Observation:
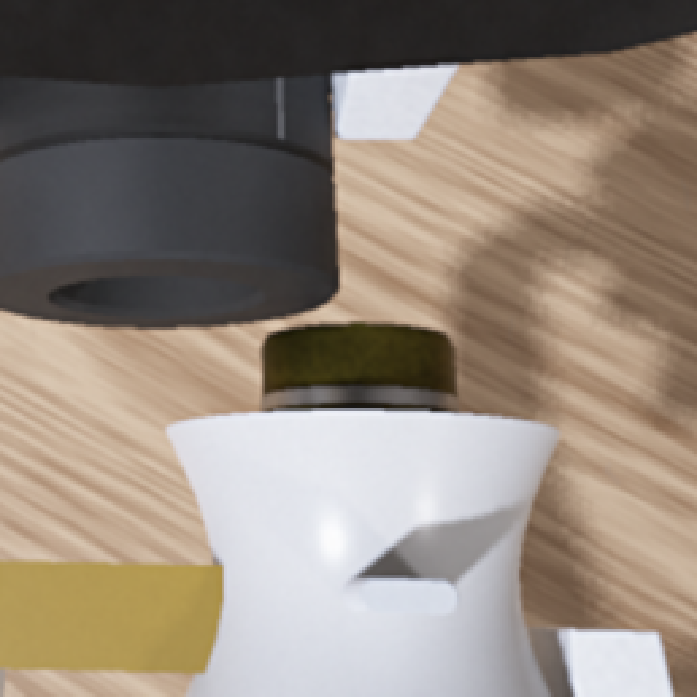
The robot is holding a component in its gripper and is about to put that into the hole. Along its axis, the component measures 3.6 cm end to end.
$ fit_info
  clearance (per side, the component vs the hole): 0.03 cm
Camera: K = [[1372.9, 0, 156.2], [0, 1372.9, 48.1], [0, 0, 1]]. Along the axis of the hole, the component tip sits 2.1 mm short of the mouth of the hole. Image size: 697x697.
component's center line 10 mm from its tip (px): (361, 505)
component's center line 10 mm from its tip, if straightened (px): (365, 505)
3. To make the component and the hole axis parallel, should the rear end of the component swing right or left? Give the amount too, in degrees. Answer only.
1 deg right
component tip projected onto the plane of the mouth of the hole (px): (354, 305)
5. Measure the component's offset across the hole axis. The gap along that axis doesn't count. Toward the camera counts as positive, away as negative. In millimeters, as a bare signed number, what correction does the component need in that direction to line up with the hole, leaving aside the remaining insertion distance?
3.2
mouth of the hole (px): (156, 298)
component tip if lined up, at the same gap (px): (156, 332)
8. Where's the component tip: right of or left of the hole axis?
right
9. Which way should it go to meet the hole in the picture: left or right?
Left
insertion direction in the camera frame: [0.00, -0.93, 0.36]
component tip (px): (356, 338)
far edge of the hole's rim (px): (163, 316)
